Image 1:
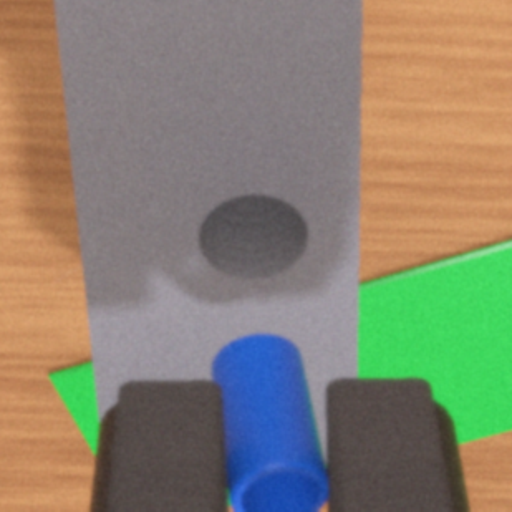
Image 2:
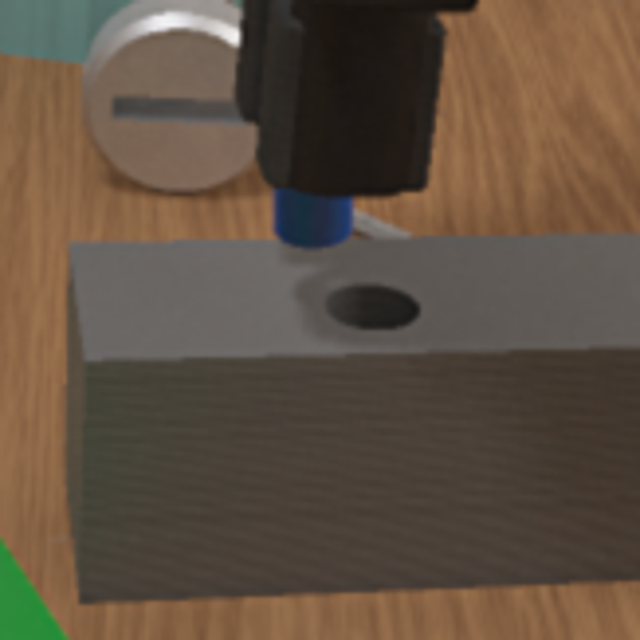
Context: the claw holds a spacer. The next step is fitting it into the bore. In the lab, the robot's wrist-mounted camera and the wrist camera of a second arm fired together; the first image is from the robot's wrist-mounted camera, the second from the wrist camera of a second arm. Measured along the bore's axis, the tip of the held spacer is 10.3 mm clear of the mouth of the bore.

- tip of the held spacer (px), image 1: [256, 365]
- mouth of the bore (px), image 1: [253, 237]
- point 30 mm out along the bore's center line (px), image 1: [276, 474]
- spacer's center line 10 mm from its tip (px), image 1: [272, 450]
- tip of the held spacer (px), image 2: [312, 227]
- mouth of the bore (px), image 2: [372, 307]
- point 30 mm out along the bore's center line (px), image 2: [390, 72]
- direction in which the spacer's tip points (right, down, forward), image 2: [-0.02, 0.86, 0.50]
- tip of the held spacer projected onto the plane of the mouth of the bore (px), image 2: [307, 306]
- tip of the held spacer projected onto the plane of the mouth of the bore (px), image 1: [250, 293]

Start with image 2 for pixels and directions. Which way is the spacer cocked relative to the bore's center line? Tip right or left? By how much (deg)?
right, 3°

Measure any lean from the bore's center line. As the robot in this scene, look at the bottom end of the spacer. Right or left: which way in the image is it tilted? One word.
right

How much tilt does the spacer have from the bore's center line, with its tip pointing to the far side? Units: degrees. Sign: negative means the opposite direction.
+5

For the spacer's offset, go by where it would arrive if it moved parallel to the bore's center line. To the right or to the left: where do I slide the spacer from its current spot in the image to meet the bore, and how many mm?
To the right, 7.6 mm

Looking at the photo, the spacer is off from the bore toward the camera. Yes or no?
Yes

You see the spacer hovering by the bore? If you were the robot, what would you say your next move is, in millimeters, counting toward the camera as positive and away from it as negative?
-0.9 mm

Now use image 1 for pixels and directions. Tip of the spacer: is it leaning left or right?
Left.
